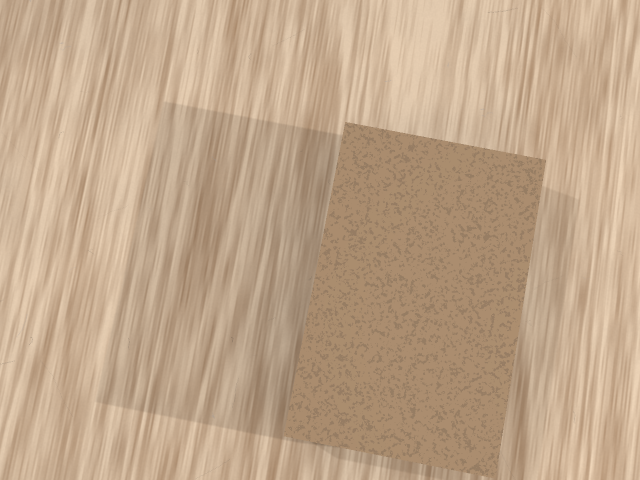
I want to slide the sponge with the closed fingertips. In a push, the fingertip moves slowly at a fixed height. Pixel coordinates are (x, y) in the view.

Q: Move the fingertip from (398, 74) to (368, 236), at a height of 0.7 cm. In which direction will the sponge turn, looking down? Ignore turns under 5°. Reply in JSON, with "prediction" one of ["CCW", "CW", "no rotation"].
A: {"prediction": "CCW"}
